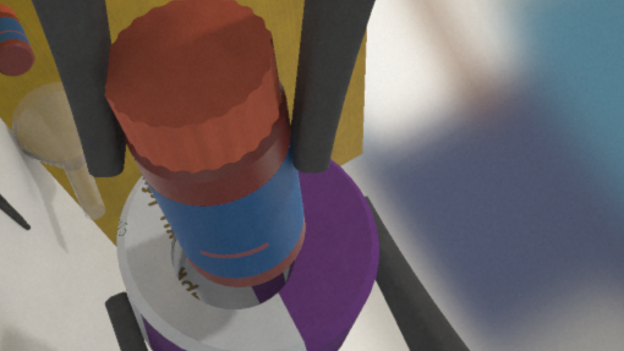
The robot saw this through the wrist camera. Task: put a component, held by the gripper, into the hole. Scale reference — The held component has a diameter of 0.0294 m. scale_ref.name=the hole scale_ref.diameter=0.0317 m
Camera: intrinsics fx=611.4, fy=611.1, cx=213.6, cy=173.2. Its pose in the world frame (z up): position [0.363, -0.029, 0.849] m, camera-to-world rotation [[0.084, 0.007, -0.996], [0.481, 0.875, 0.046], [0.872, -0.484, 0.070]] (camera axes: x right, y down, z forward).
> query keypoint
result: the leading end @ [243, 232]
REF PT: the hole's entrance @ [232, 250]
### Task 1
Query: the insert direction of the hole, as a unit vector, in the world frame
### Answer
[-0.83, 0.52, -0.20]

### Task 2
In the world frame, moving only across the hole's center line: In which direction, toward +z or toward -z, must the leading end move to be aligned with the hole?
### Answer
-z
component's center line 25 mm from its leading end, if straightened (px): [248, 176]
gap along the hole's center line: 11.1 mm

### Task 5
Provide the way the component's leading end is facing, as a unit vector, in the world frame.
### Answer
[-0.80, 0.60, -0.03]

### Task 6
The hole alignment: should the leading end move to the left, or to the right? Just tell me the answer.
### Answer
left

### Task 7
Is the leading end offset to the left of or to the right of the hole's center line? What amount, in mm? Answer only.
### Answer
2.4 mm right
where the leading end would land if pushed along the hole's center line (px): [242, 253]
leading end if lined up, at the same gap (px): [233, 229]

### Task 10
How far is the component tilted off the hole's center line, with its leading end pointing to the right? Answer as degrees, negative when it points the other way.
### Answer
11

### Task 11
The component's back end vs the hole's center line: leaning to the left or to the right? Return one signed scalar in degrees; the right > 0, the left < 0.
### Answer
-11
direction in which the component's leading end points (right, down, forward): [0.19, 0.54, 0.82]

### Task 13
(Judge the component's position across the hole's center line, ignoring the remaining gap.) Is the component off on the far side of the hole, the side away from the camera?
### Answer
No

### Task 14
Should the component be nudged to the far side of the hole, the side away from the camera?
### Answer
Yes
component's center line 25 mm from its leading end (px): [225, 177]
